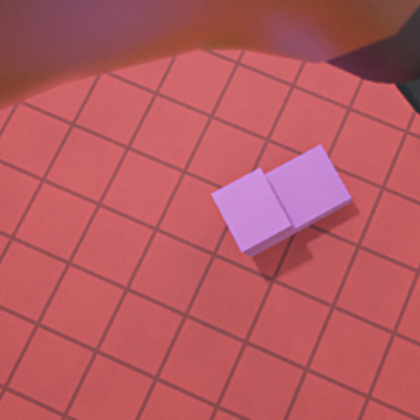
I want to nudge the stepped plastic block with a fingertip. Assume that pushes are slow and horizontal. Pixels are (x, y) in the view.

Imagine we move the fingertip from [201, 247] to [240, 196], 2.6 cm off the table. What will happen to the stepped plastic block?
It slides, and turns clockwise by about 15° (seen from above).

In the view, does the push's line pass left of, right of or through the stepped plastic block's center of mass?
Left of it

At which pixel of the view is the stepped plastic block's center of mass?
[276, 204]
